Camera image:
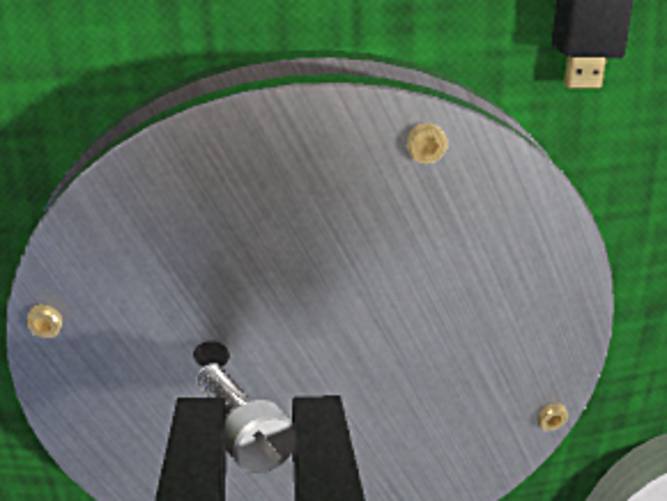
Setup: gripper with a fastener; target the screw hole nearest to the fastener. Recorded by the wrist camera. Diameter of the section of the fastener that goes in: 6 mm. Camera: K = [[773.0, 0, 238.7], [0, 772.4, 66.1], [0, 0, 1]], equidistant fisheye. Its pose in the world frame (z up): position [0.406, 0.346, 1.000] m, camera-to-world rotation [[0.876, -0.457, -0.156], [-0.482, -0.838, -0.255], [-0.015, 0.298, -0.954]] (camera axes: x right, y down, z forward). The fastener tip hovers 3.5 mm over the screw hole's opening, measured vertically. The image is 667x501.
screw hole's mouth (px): [211, 355]
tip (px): [210, 377]
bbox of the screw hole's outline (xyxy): [193, 341, 229, 368]
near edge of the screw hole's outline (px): [212, 341]
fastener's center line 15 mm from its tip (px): [240, 414]
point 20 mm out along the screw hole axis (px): [206, 426]
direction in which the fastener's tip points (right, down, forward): [-0.38, -0.09, 0.92]
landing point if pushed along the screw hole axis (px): [211, 365]
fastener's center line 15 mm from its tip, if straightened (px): [206, 431]

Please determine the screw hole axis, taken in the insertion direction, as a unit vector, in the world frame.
[0.00, 0.00, -1.00]

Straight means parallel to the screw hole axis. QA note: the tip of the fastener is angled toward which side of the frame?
Left

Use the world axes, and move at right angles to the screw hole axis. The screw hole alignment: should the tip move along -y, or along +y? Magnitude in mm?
2.2 mm +y

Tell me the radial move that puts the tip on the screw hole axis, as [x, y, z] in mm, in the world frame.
[1.4, 2.2, 0.0]

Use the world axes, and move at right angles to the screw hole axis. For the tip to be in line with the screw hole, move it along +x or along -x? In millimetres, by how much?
1.4 mm +x

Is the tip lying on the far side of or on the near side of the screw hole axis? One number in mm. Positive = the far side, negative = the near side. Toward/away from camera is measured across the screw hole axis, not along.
+2.6

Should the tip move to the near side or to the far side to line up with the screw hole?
near side

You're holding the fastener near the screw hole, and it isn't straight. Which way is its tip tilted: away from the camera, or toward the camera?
away

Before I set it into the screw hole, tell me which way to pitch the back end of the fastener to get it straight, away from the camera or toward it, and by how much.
Away from the camera by 14°
